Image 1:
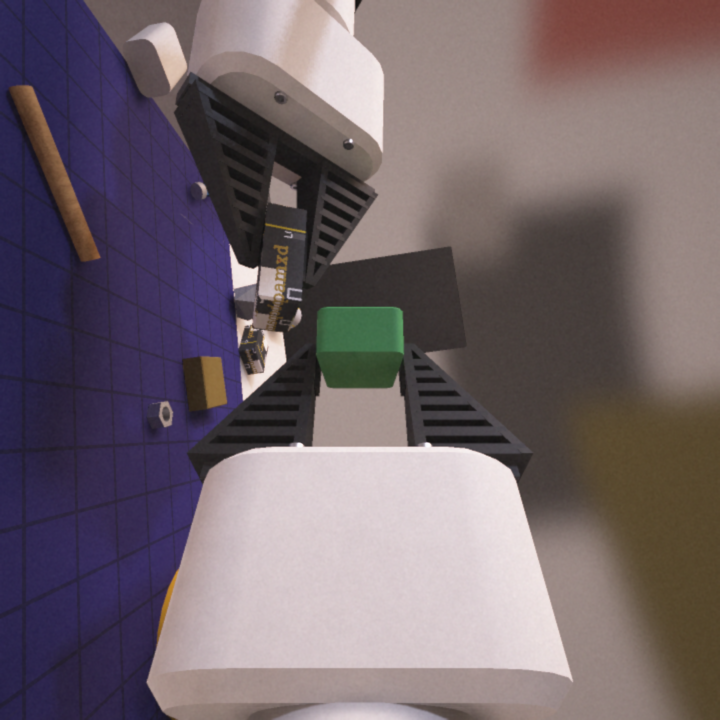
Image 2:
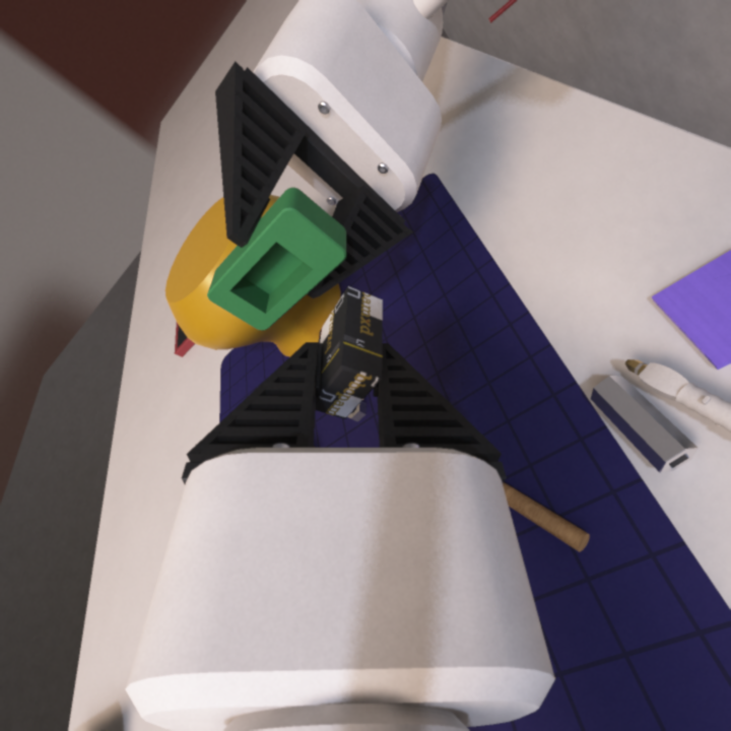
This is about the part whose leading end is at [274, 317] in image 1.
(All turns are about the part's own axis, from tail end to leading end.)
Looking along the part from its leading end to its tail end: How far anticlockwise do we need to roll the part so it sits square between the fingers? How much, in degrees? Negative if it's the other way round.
-25
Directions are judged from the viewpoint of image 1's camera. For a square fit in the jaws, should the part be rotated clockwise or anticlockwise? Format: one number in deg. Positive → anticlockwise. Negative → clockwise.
-25
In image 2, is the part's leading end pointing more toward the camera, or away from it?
Away
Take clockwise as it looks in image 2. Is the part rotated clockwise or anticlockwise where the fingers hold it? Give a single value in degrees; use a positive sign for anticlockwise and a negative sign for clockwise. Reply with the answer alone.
-25
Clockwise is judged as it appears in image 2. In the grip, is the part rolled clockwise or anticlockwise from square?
Clockwise
